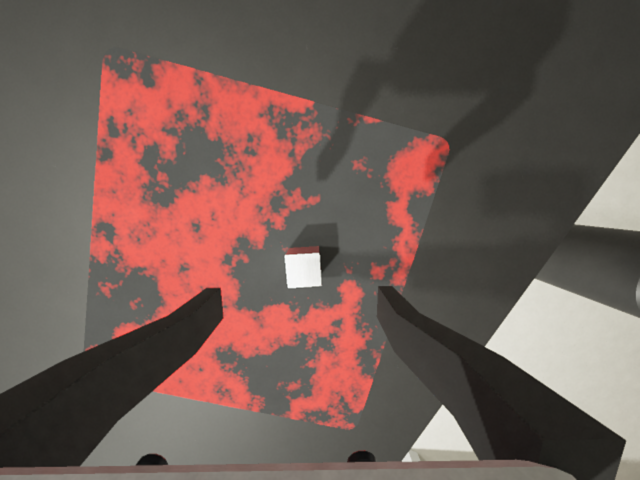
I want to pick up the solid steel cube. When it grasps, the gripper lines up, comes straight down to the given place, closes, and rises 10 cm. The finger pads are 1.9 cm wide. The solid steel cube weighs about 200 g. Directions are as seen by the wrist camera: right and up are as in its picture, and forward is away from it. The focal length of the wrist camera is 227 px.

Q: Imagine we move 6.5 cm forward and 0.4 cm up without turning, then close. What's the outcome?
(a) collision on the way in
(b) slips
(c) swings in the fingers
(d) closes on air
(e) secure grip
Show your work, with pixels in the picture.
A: Open fingertips: [255, 276] and [357, 275]
Their height above the table: 3.6 cm
Way in: clear.
Between the pads: nothing. They close 0.7 cm short of it.
Answer: d

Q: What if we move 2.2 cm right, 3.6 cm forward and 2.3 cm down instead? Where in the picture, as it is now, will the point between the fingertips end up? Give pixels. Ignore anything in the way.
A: [335, 321]

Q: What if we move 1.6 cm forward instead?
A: [302, 295]
